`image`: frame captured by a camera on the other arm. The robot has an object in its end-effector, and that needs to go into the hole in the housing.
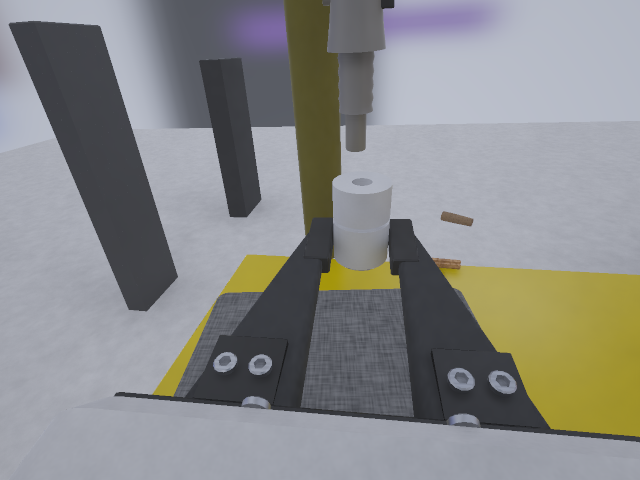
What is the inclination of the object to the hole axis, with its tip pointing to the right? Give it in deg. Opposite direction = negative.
1
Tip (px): x=355, y=148
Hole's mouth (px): x=362, y=181
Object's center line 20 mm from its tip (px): x=355, y=81
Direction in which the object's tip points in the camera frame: [0.05, 0.83, 0.55]
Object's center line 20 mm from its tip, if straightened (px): x=356, y=80
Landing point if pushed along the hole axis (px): x=355, y=182
